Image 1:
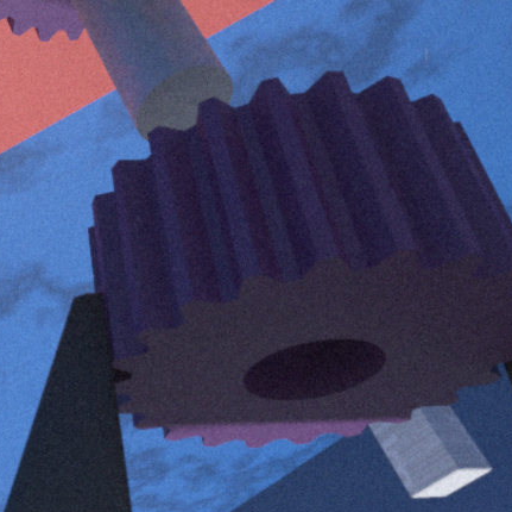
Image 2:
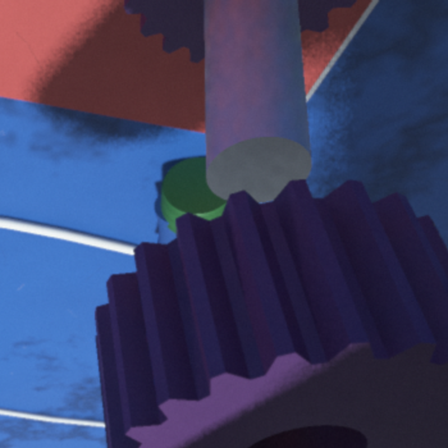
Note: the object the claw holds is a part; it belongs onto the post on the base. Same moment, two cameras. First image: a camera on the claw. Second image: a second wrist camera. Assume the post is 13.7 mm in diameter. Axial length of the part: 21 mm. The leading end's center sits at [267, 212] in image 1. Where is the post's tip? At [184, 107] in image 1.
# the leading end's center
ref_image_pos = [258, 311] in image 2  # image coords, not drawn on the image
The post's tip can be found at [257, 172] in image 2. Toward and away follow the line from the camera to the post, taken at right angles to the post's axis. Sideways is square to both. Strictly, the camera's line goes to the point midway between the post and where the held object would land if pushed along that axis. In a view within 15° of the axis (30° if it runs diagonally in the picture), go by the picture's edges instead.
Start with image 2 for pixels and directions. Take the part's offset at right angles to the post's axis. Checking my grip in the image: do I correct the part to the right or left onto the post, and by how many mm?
Right, 0.7 mm
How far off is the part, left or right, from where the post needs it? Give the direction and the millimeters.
0.7 mm left
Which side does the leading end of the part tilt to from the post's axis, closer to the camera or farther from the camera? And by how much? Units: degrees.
Farther, 8.6°
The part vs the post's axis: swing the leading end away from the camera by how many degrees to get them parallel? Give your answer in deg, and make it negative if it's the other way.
-8.6
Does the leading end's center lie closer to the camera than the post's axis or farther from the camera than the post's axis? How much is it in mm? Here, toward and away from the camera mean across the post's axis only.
Farther, 2.0 mm
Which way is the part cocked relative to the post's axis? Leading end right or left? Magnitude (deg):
Left, 10.2°
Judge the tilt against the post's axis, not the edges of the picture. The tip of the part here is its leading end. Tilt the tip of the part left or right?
Right
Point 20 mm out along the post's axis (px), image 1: [249, 219]
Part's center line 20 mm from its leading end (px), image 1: [310, 364]
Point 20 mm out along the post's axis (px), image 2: [264, 300]
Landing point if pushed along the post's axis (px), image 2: [252, 182]
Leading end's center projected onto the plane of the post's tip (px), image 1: [198, 98]
